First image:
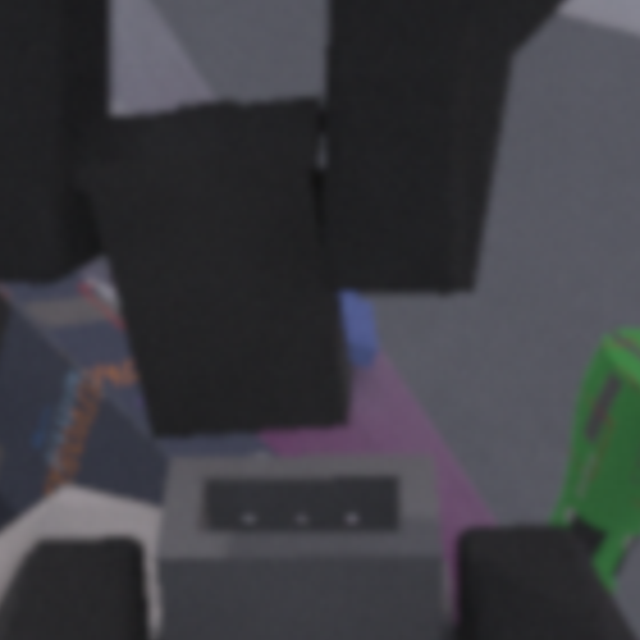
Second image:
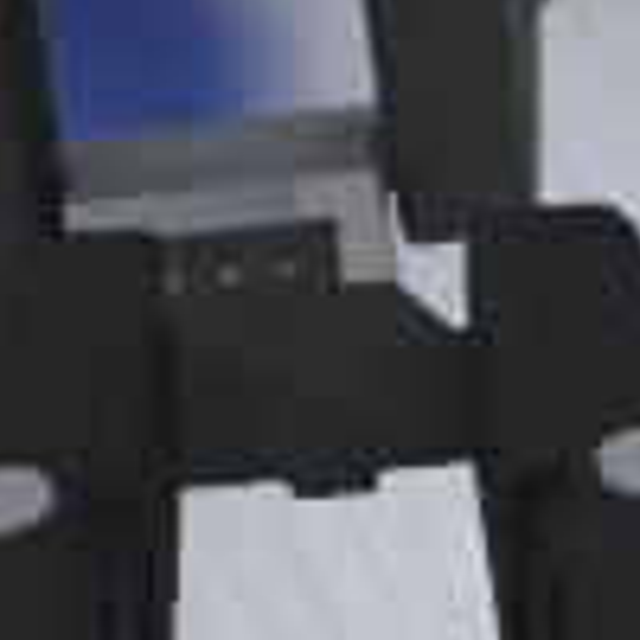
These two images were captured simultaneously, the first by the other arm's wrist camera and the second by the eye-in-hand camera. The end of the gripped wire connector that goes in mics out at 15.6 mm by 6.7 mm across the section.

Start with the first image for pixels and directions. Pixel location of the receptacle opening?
x=300, y=503

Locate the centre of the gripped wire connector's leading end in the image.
x=254, y=409

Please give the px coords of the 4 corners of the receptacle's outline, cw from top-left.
x=203, y=477, x=399, y=476, x=402, y=531, x=195, y=532

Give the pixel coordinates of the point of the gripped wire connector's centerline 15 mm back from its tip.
x=222, y=250

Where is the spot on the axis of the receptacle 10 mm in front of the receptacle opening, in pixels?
x=296, y=399

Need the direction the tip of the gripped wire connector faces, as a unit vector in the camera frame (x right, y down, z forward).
[0.15, 0.82, 0.56]

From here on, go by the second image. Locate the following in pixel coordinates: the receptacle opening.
x=229, y=280

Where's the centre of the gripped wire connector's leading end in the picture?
x=282, y=337

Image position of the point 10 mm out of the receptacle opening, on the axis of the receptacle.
x=226, y=314

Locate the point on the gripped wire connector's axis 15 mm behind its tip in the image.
x=309, y=377

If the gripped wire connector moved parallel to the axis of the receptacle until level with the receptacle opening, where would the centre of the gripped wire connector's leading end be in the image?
x=282, y=310

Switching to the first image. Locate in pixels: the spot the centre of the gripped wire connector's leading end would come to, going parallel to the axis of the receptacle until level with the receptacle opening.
x=259, y=484

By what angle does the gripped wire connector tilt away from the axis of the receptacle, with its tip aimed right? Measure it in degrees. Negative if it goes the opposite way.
7

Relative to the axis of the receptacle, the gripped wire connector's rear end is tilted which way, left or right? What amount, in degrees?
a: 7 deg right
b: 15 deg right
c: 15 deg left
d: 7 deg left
d

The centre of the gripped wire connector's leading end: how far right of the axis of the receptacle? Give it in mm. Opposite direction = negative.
-3

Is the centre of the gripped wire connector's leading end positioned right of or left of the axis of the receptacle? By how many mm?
3 mm left

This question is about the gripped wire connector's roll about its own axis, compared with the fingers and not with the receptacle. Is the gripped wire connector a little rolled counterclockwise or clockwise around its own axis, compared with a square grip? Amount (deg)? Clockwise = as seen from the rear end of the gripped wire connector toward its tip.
0 deg

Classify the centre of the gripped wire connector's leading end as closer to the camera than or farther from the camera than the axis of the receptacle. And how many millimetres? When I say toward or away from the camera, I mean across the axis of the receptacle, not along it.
3 mm farther

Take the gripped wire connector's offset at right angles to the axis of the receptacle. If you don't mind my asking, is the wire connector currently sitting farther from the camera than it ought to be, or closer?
farther

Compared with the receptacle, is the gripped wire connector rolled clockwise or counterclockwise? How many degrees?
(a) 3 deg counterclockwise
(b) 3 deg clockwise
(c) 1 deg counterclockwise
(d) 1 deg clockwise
b

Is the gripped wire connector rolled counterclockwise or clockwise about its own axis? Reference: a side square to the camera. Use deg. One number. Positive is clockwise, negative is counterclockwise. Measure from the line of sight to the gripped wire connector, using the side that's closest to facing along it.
13

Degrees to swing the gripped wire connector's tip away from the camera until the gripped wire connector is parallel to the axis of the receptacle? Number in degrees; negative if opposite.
-4

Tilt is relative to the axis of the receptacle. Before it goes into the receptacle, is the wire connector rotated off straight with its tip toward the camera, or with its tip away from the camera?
It's rotated with its tip away from the camera.

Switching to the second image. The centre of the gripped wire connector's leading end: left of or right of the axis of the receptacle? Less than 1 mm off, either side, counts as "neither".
Right

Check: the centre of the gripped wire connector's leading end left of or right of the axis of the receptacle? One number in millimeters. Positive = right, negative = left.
4
